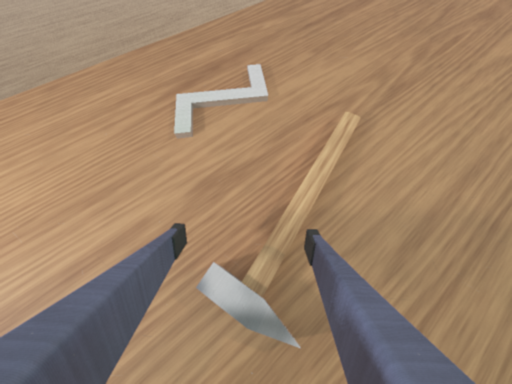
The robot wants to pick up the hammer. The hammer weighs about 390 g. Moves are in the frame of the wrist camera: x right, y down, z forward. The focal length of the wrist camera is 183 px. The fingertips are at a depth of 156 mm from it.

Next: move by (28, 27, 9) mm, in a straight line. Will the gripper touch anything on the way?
Yes
